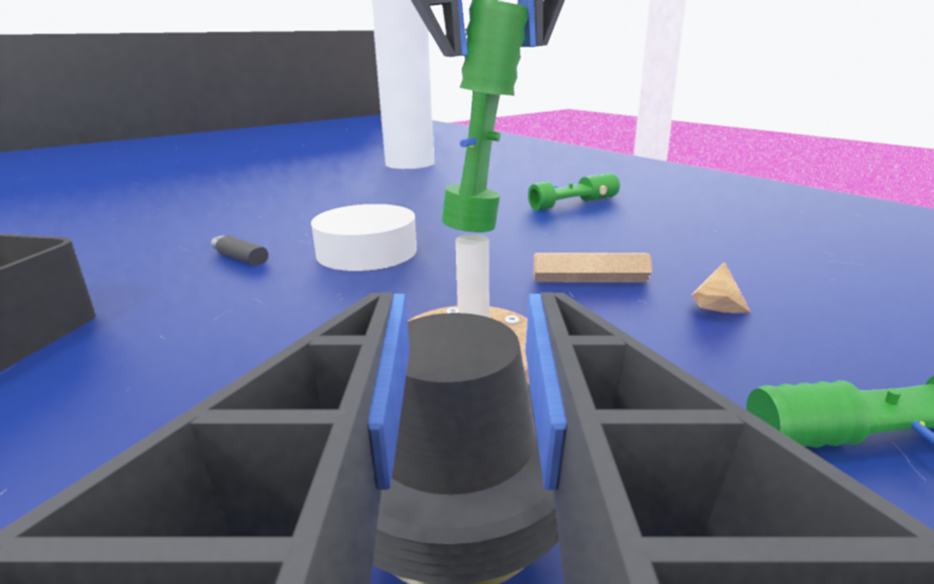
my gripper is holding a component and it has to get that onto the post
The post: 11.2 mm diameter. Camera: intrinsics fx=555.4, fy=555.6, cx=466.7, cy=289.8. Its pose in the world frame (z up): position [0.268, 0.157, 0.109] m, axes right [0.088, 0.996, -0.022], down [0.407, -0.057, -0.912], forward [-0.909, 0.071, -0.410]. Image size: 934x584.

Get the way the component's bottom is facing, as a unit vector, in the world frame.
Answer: [0.02, -0.16, -0.99]
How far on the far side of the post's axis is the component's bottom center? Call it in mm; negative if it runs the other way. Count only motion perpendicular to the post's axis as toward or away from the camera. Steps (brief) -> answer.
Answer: Bottom at x=468, y=224, post at x=472, y=239
Gap along the axis ≈ 4.1 mm
Pushed straight on, it lands at x=468, y=235
Its miss has a component of 3.8 px away from the camera
Scale that way ≈ 0.95 px/mm
Offset = 3.8 / 0.95 = 4.0 mm
Answer: 4.0
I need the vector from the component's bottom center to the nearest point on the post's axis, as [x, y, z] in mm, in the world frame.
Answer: [4.1, 0.8, 0.0]
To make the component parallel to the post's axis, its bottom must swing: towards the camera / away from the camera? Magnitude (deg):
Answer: away, 2°
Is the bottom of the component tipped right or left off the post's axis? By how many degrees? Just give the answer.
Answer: left, 9°
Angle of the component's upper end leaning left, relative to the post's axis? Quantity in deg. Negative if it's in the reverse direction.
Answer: -9
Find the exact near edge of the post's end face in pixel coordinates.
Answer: x=472, y=245
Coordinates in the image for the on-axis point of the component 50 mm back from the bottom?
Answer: x=490, y=68
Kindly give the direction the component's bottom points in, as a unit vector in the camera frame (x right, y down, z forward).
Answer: [-0.13, 0.92, 0.38]
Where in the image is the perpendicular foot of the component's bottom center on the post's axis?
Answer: x=472, y=227
